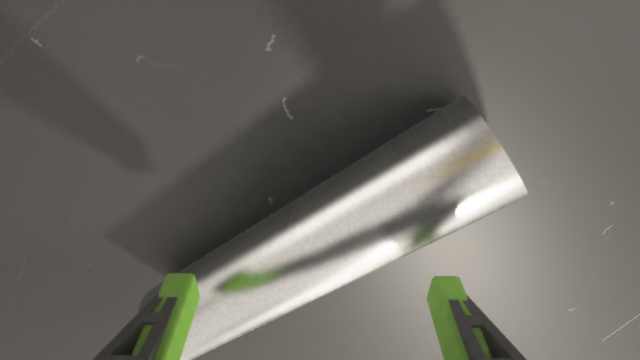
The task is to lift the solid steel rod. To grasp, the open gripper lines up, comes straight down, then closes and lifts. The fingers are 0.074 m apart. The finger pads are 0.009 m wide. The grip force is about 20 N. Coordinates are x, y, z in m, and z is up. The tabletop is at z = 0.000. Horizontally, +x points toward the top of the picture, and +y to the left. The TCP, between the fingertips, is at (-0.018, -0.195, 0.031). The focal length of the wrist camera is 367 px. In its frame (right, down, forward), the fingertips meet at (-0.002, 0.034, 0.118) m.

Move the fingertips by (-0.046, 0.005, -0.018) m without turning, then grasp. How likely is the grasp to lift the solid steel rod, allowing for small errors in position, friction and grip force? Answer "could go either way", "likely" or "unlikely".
unlikely

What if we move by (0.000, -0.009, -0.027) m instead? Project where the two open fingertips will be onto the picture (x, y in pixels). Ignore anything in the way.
(241, 227) and (435, 230)

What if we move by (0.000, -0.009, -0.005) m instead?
(227, 274) and (451, 276)
